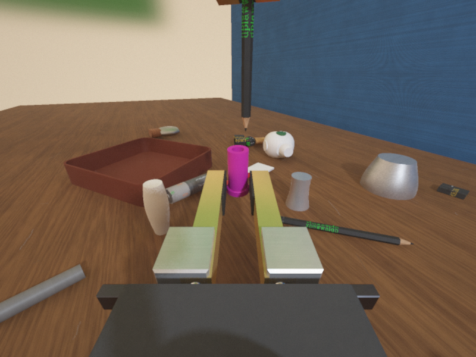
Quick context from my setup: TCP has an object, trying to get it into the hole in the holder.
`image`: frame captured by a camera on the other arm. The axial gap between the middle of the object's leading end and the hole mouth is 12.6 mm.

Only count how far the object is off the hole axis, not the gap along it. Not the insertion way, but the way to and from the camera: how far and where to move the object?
5.9 mm closer to the camera

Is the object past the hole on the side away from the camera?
Yes

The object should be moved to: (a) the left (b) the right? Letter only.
a
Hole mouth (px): [238, 149]
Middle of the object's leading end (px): [245, 131]
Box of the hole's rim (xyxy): [231, 146, 244, 151]
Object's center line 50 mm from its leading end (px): [247, 55]
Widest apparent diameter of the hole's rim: 12 px
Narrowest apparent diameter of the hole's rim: 5 px
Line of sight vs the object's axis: 71°
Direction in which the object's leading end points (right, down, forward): [0.00, 0.85, 0.53]
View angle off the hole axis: 66°
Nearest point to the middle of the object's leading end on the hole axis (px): [238, 133]
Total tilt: 0°
